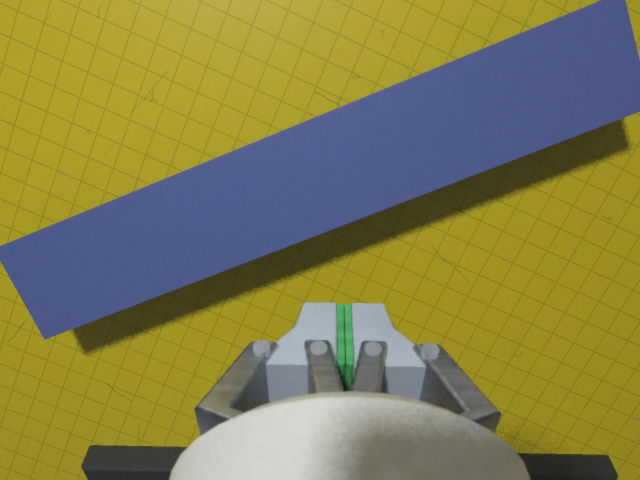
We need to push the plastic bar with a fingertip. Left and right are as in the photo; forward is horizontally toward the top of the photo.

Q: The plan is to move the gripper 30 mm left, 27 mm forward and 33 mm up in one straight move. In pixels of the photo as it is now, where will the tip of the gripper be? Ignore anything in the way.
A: [220, 274]

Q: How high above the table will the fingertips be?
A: 46 mm

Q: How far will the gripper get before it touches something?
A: All the way
